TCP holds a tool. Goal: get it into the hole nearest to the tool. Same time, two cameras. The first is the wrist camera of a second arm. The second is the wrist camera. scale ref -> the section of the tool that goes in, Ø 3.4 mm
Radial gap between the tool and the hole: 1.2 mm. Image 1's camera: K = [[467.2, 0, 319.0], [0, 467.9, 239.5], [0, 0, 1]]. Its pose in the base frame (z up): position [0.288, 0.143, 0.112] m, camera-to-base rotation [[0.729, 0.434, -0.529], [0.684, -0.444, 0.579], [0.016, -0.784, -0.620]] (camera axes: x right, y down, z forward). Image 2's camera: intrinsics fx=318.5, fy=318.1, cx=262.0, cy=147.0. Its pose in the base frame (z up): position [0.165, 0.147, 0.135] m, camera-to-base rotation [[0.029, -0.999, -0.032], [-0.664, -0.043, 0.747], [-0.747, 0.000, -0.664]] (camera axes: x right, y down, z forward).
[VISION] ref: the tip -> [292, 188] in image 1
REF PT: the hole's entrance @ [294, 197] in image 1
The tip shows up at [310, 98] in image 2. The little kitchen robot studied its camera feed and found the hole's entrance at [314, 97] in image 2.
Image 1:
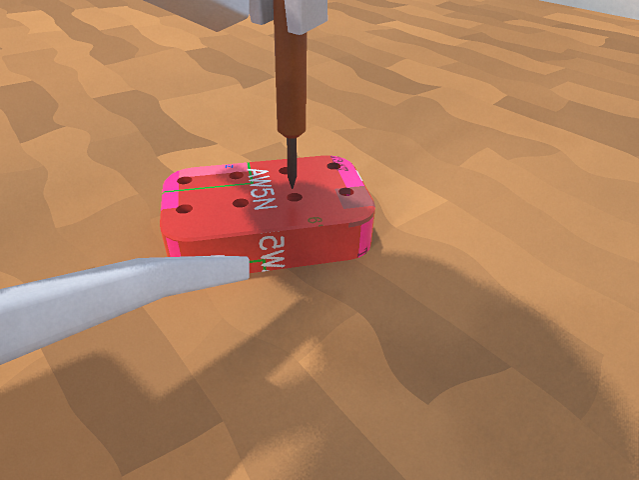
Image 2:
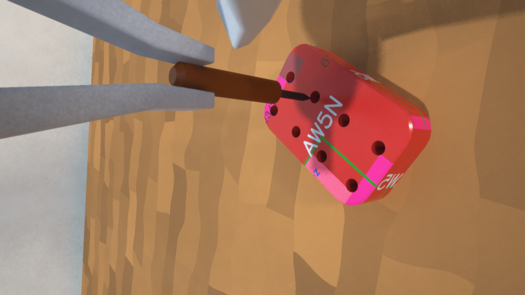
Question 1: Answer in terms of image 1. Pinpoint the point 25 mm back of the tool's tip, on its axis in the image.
[291, 124]

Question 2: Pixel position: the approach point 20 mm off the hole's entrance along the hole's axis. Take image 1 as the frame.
[293, 147]

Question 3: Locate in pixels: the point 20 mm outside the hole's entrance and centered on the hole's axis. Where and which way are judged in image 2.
[284, 92]

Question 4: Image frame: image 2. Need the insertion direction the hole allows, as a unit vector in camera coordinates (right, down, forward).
[0.75, 0.00, 0.66]

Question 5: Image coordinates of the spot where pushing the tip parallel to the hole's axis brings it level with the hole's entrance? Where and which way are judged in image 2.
[315, 99]

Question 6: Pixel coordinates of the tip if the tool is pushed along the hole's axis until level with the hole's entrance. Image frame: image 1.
[292, 196]

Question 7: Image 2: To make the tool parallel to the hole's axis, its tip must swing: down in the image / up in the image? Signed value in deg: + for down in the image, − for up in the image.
0

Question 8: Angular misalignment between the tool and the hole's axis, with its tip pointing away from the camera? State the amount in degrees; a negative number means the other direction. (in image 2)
-1

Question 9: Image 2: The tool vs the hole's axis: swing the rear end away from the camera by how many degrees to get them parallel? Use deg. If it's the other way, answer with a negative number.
-1
